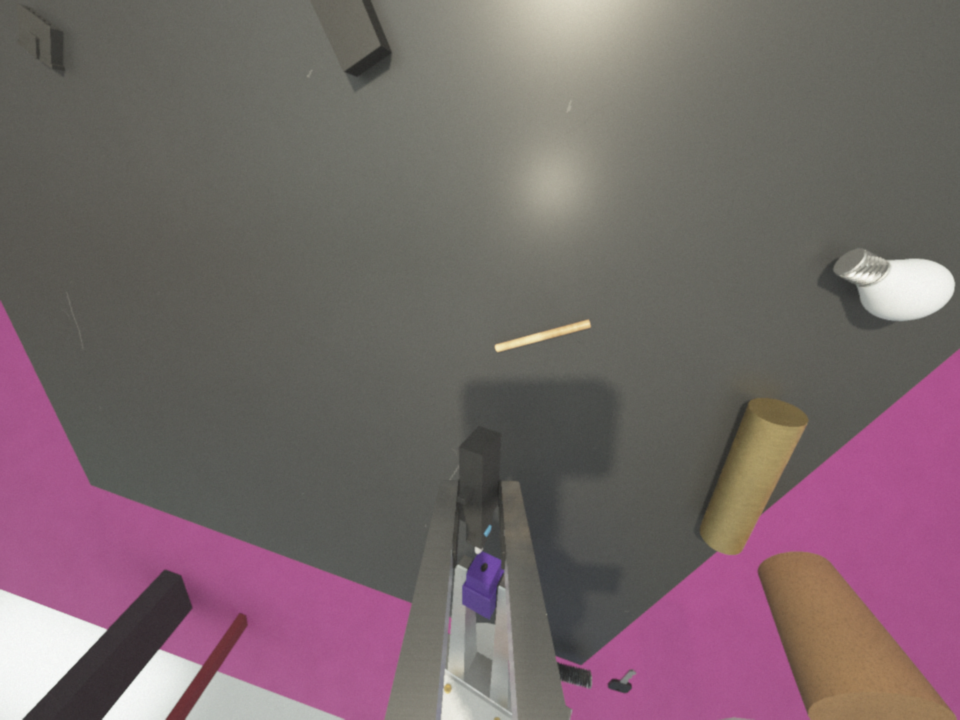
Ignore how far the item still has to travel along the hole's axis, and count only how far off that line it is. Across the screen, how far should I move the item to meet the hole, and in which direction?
2.4 mm to the right

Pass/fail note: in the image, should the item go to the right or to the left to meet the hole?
To the right

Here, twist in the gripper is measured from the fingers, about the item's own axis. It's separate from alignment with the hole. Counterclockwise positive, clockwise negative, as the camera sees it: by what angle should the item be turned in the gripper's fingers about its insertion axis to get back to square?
28°

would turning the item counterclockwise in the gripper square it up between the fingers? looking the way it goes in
yes

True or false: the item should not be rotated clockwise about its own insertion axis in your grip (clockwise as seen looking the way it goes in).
True

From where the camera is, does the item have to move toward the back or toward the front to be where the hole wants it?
back
